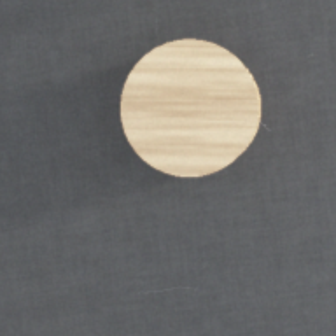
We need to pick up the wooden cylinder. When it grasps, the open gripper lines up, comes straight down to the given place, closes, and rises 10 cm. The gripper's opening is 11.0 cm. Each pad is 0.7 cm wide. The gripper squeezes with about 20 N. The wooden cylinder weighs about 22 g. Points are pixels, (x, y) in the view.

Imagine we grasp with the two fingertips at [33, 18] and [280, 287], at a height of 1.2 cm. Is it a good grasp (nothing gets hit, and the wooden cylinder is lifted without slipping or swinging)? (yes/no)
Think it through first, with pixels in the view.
Way in: clear.
The fingers overlap it by 2.0 cm from their tips.
They meet a corner or a slope.
That's too steep for friction to hold.
Answer: no
